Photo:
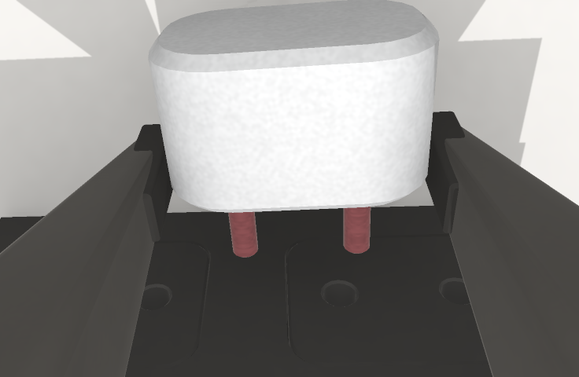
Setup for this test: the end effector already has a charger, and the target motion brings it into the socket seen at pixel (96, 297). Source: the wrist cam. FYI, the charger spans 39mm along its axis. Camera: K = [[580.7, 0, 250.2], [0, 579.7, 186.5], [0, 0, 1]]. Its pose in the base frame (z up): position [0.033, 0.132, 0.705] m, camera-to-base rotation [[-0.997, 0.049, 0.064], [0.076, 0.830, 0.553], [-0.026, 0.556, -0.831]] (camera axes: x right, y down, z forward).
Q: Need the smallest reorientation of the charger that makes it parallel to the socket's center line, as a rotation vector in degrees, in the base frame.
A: [-2, 0, -2]
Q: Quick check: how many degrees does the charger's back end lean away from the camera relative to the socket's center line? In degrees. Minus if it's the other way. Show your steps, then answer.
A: If it were straight, the charger would be seen about 50° from end-on
It's seen about 52° from end-on
Its back end leans 52 - 50 = 2° further from the camera, so its tip points nearer to the camera
Answer: +2
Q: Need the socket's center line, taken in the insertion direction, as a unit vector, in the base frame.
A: [0.02, 1.00, 0.00]
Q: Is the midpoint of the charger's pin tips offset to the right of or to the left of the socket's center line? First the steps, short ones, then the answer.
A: Tip at (300, 249), socket at (96, 297)
Gap along the axis ≈ 2.6 mm
Pushed straight in, it lands at (300, 261)
Its miss has a component of 206.8 px to the right
Scale that way ≈ 5.91 px/mm
Offset = 206.8 / 5.91 = 35.0 mm
Answer: Right
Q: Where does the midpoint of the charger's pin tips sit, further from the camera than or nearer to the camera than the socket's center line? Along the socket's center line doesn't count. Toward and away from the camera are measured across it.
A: Further
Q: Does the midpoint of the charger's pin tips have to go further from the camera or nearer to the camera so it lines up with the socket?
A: Nearer
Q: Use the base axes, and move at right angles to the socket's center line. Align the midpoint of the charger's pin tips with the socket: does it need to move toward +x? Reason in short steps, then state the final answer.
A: Move to the right ≈ -35.0 mm, along [-0.98, 0.02, -0.19]
Move further from the camera ≈ -1.6 mm, along [0.19, 0.00, -0.98]
x: -35.0 × -0.98 + -1.6 × 0.19 = 34.0 mm
Answer: Yes
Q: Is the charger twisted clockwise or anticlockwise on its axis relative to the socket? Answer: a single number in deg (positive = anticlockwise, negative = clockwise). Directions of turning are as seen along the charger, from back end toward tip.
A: -1
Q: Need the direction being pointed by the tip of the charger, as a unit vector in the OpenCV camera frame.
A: [0.08, 0.85, 0.52]
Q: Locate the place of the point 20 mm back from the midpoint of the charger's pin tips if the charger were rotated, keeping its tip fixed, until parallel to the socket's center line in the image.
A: (300, 148)
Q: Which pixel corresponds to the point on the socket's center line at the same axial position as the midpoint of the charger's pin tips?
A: (93, 286)
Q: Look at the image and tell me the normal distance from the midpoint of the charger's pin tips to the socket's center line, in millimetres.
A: 35.0
